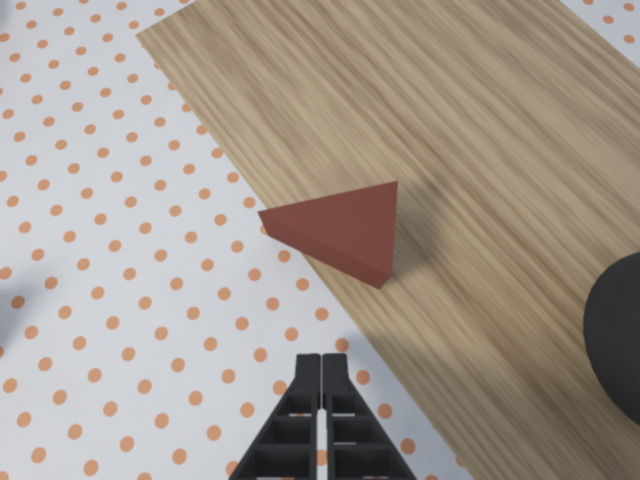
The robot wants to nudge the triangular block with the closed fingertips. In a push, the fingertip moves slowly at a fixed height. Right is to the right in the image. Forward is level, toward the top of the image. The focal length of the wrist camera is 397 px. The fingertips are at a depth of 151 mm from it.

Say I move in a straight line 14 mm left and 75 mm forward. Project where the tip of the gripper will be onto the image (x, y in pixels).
[289, 182]

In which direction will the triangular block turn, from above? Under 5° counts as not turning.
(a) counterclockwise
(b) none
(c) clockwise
c
